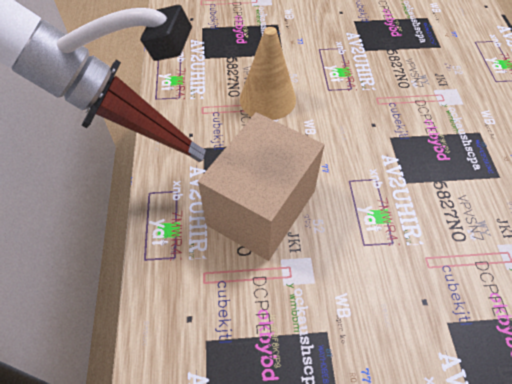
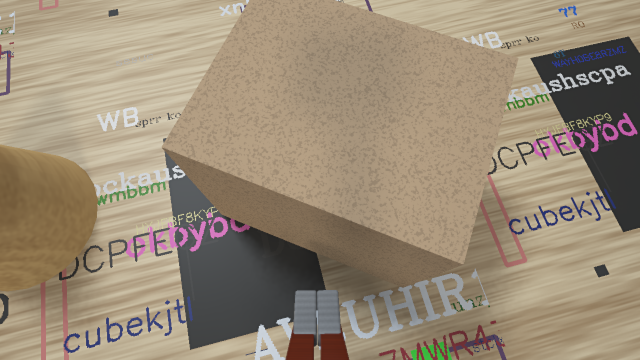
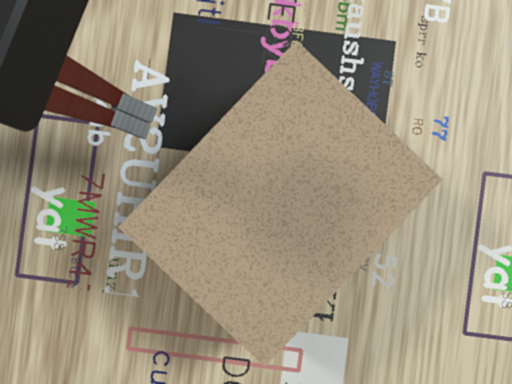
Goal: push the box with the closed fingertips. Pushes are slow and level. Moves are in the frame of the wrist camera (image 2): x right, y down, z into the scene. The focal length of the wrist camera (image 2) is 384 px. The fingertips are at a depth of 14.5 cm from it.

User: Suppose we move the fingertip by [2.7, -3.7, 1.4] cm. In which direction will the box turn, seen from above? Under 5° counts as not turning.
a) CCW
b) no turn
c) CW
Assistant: a

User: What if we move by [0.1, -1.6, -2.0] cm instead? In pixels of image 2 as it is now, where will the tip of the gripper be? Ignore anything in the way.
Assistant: [319, 265]

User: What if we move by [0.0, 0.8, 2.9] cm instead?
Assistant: [317, 295]
